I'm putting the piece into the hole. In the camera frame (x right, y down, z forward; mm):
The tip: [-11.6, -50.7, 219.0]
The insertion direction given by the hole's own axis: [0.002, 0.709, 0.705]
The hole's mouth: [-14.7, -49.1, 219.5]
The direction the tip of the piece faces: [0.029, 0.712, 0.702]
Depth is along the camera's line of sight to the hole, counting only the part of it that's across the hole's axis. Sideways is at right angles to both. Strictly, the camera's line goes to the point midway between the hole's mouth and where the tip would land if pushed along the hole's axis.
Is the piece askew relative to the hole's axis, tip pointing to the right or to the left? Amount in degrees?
right, 1.5°
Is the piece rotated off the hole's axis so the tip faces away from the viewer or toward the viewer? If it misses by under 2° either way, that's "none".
none
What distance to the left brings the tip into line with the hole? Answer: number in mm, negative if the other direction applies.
3.2
